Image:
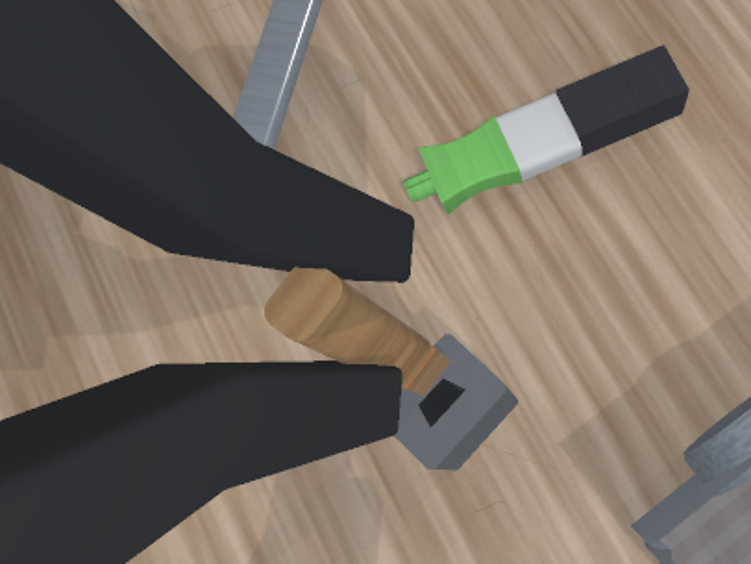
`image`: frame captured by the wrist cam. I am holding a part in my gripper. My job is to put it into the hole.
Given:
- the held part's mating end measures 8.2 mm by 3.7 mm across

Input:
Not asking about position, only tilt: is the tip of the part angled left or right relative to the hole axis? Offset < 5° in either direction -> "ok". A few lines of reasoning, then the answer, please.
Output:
Tip at [430, 373]
50 mm back along its center line: [316, 307]
If it were straight, that would be at [335, 309]
The difference has a component of 20.0 px left
At about 8.76 px/mm, that's 20.0 / 8.76 = 2.3 mm
Its back end leans asin(2.3 / 50) = 3° that way, so its tip points right
Answer: ok
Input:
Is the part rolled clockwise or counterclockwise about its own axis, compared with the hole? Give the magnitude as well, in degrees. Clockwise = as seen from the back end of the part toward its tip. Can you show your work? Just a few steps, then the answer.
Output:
Across its tip, its midline runs from [417, 390] to [443, 355]
Matched to the hole, that would run from [415, 389] to [445, 357]
So it's rolled about 7° counterclockwise
Answer: counterclockwise, 7°
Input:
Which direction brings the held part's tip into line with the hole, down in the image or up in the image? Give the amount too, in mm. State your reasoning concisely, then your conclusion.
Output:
Tip at [430, 373], hole at [439, 400]
Gap along the axis ≈ 5.7 mm
Pushed straight in, it lands at [436, 377]
Its miss has a component of 22.6 px up in the image
Scale that way ≈ 5.21 px/mm
Offset = 22.6 / 5.21 = 4.3 mm
Answer: down, 4.3 mm
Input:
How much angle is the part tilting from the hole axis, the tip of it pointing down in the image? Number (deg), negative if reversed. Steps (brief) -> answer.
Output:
Tip at [430, 373]
50 mm back along its center line: [316, 307]
If it were straight, that would be at [335, 309]
The difference has a component of 2.1 px up in the image
At about 8.68 px/mm, that's 2.1 / 8.68 = 0.2 mm
Its back end leans asin(0.2 / 50) = 0° that way
Answer: 0
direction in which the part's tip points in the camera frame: [0.10, 0.25, 0.96]
